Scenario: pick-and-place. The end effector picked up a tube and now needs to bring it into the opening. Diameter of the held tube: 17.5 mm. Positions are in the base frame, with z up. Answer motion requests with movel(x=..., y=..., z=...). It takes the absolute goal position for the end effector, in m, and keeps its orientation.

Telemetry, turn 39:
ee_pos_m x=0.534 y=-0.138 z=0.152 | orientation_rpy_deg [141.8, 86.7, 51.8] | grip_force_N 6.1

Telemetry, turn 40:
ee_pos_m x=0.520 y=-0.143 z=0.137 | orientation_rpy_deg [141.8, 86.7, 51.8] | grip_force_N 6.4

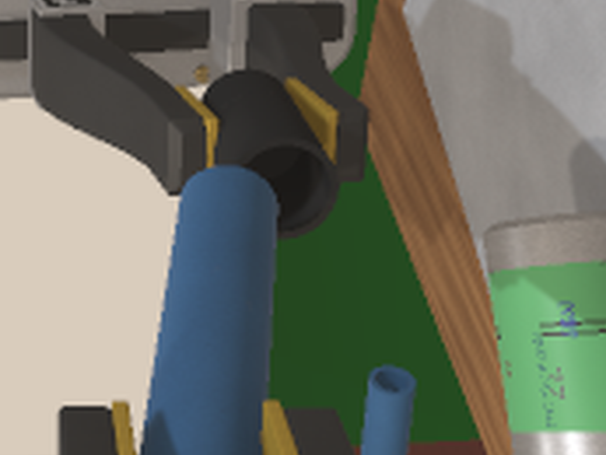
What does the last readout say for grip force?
6.4 N
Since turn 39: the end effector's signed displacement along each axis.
x=-0.014 y=-0.005 z=-0.015
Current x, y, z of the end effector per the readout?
x=0.520 y=-0.143 z=0.137
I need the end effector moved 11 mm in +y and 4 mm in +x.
movel(x=0.524, y=-0.132, z=0.137)
